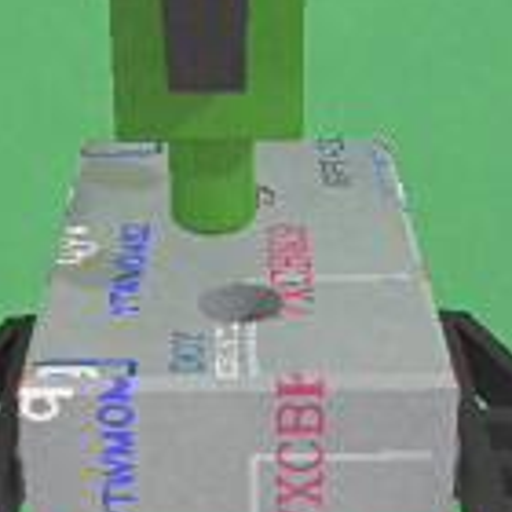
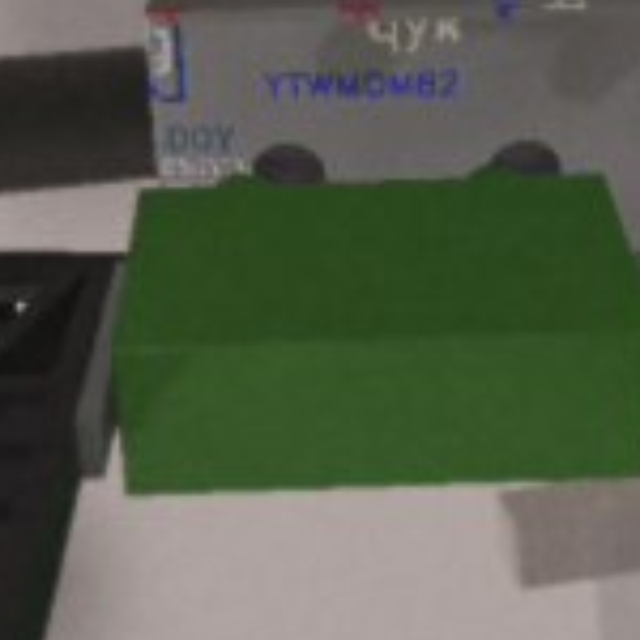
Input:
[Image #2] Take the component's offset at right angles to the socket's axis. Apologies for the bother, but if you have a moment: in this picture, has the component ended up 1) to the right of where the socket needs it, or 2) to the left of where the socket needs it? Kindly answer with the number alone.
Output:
2

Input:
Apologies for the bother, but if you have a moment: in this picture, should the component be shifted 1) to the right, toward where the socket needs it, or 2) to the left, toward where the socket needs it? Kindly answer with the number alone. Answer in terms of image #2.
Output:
1

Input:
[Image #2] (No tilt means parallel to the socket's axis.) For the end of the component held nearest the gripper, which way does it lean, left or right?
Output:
right

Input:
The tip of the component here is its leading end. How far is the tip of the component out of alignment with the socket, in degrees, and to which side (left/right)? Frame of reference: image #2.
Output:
3 degrees, left

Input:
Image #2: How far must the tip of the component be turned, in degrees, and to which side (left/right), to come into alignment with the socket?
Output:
3 degrees, right

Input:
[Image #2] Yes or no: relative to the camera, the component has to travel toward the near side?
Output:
No
